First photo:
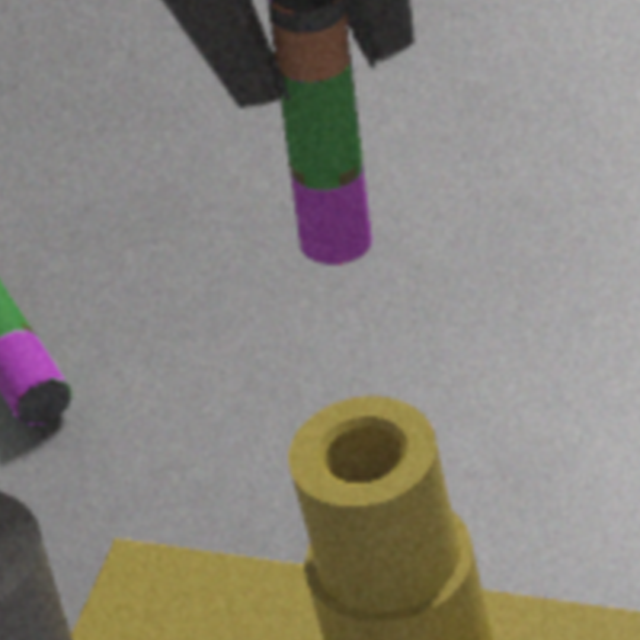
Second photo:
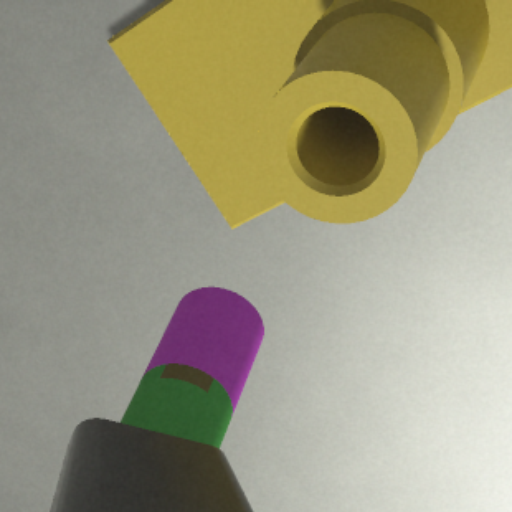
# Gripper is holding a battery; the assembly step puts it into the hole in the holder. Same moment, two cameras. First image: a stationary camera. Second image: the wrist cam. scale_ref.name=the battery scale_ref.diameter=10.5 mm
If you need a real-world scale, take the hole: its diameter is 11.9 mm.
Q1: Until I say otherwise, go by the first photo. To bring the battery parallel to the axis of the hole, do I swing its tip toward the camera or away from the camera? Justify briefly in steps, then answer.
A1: If it were straight, the battery would be seen about 46° from end-on
It's seen about 52° from end-on
Its rear end leans 52 - 46 = 6° away from the camera, so its tip points toward the camera
Answer: Away

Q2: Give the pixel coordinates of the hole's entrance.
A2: (362, 450)

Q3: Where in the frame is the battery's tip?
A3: (336, 244)

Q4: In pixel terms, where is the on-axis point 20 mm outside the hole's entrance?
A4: (340, 360)

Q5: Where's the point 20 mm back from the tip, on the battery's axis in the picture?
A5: (322, 132)

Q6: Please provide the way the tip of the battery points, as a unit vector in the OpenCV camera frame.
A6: [-0.03, 0.71, 0.71]

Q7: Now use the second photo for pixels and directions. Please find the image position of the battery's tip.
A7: (220, 321)

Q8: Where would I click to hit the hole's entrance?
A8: (335, 150)

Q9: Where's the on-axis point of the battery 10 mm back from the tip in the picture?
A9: (195, 377)

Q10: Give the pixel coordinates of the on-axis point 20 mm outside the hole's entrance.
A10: (296, 211)

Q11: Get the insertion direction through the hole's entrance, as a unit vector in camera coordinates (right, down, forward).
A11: [0.39, -0.55, 0.74]

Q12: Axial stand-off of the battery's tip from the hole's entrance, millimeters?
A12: 44.1 mm

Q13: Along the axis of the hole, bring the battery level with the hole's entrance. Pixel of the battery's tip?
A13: (318, 166)

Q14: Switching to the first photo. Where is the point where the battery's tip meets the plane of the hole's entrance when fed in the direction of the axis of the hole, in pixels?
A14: (385, 448)

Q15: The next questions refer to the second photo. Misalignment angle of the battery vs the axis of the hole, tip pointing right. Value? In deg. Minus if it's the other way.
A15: -3

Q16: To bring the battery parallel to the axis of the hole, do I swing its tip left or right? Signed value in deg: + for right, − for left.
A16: 3
